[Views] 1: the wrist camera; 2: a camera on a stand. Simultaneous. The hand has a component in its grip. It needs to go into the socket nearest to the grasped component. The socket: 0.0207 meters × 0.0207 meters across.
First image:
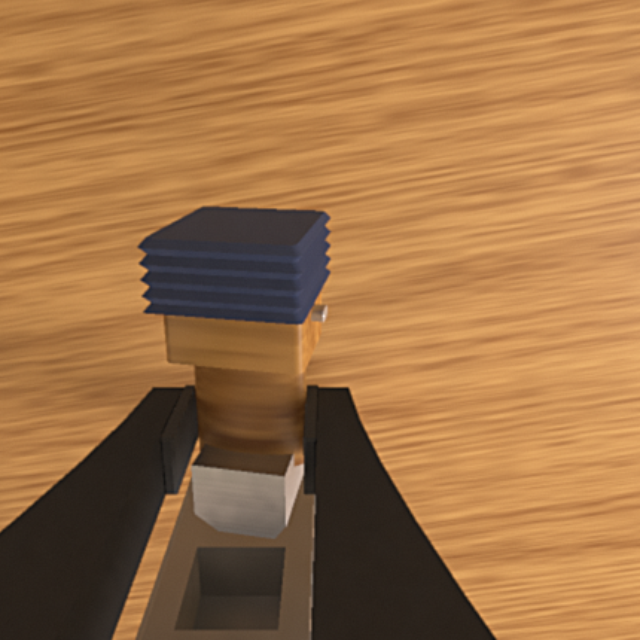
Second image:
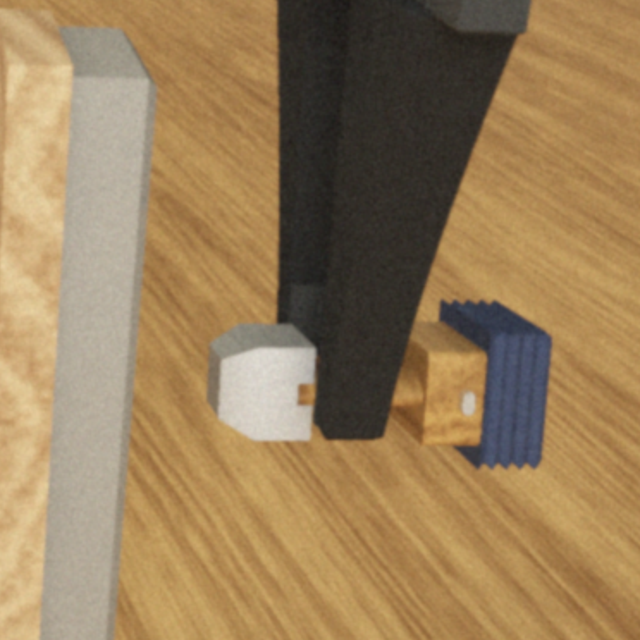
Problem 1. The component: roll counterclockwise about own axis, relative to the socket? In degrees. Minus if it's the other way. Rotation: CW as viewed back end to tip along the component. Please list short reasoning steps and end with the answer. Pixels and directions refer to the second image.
Across its tip, its midline runs from (212, 409) to (215, 351)
Matched to the socket, that would run from (211, 407) to (216, 353)
So it's rolled about 10° clockwise
Answer: -10

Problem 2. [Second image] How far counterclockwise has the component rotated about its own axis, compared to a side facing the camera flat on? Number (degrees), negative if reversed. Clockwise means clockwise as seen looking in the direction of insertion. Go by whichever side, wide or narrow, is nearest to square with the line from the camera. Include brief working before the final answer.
Across its tip, its midline runs from (212, 409) to (215, 351)
Square to the camera, that would run from (213, 410) to (213, 350)
So it's rolled about 17° counterclockwise
Answer: 17

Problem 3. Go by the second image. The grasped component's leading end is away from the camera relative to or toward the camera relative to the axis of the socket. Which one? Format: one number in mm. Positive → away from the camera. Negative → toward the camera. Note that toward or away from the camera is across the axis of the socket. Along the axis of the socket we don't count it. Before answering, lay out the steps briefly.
The second image: tip at (213, 380), socket at (120, 364)
The first image: tip at (255, 513), socket at (234, 585)
Let g be the gap along the axis, d the offset away from the second image's camera, and s the offset downward in the second image
s ≈ 2.9 mm
In the second image it looks 18.1 mm out along the axis: 0.99 g - 0.15 d = 18.1
In the first image it looks 5.0 mm across the axis (right is positive): -0.79 d + 0.62 s = 5.0
Solving: g = 17.7 mm, d = -4.1 mm
Answer: -4.1

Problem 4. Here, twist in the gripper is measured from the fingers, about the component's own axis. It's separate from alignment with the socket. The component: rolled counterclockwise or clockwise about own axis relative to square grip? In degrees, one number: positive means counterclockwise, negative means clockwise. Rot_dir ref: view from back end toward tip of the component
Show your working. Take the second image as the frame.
Across its tip, its midline runs from (212, 409) to (215, 351)
Square in the fingers, that would run from (211, 407) to (216, 353)
So it's rolled about 10° clockwise
Answer: -10

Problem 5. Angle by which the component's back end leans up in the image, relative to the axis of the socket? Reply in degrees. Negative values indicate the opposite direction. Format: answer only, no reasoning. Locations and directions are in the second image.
0

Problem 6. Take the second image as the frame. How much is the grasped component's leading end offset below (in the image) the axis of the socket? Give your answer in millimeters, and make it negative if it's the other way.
2.9
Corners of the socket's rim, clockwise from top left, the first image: (197, 547), (285, 547), (278, 630), (173, 630)
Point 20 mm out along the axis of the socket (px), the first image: (230, 507)
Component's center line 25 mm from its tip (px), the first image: (250, 407)
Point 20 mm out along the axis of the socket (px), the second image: (220, 365)
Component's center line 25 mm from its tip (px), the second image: (338, 380)
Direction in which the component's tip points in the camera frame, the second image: [-0.99, -0.02, -0.12]
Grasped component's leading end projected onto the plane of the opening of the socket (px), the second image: (123, 380)
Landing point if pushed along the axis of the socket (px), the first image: (257, 581)
